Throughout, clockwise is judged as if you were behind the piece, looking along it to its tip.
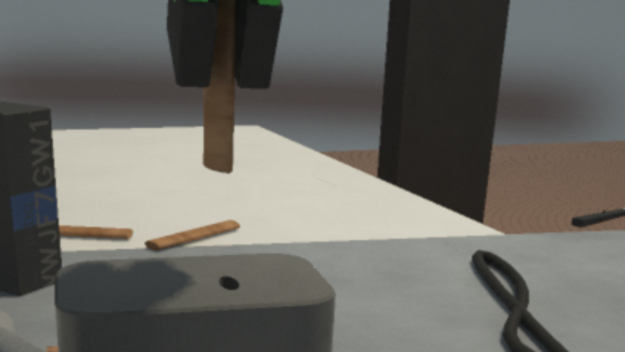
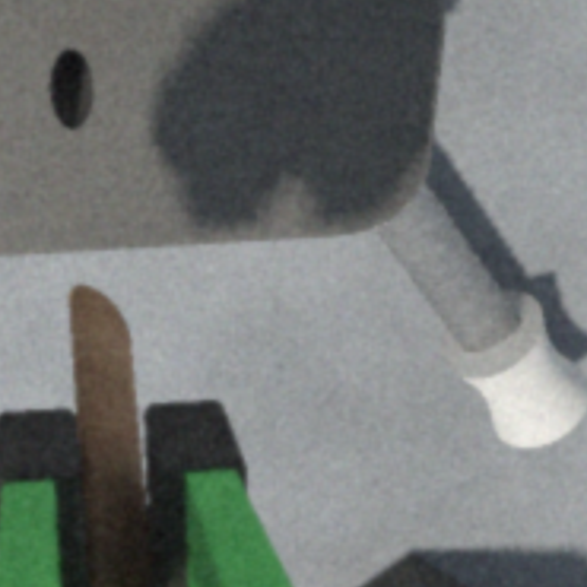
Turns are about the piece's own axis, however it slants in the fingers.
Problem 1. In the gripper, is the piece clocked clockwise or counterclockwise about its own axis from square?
counterclockwise
